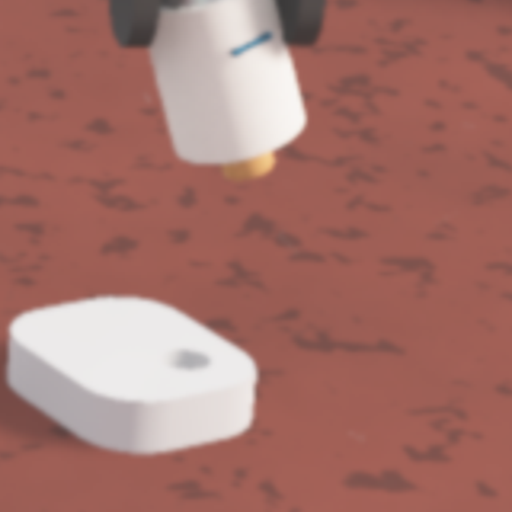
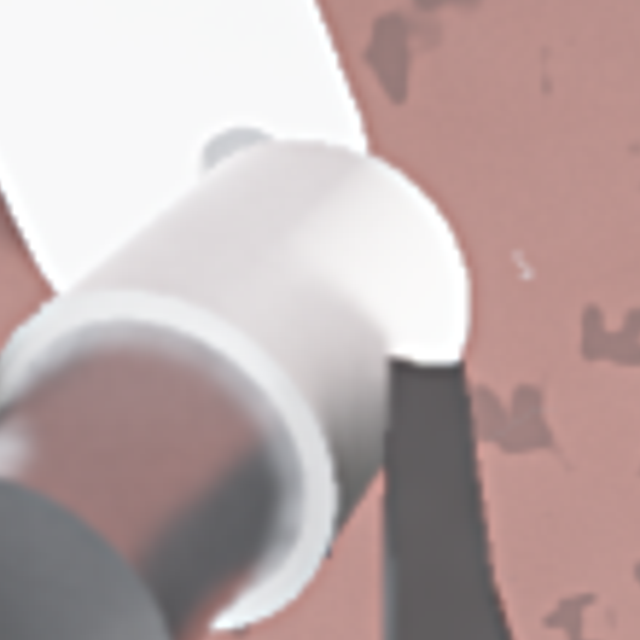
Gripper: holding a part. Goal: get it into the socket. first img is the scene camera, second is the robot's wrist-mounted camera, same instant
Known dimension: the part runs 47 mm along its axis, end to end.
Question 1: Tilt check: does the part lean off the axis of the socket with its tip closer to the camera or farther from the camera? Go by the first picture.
farther
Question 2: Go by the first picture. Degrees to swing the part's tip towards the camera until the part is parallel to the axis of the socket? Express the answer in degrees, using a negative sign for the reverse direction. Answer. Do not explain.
+5
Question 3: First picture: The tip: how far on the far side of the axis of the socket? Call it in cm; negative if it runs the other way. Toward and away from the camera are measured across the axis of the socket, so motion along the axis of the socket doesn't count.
+0.71
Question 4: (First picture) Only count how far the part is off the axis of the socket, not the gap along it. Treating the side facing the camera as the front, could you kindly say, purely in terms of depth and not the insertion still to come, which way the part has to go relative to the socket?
Toward the front
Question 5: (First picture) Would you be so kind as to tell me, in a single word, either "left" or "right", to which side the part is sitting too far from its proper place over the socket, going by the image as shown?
right
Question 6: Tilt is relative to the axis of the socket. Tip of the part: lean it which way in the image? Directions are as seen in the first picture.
Left
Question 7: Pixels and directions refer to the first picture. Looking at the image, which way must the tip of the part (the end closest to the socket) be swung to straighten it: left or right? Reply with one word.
left
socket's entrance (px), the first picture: (186, 359)
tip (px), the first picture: (248, 168)
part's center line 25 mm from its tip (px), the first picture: (210, 20)
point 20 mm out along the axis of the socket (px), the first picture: (195, 235)
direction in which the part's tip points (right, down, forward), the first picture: [0.23, 0.94, 0.24]
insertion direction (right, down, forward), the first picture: [-0.07, 0.98, 0.16]
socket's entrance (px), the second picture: (243, 171)
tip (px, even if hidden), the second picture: (346, 252)
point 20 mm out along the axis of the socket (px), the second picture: (224, 266)
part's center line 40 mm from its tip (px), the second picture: (75, 554)
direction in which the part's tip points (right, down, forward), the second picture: [0.33, -0.41, 0.85]
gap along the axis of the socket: 2.86 cm
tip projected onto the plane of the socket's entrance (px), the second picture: (352, 118)
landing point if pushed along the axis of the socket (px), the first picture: (235, 345)
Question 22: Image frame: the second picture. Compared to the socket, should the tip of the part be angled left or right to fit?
Left.
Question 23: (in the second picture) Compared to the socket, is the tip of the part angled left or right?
Right.
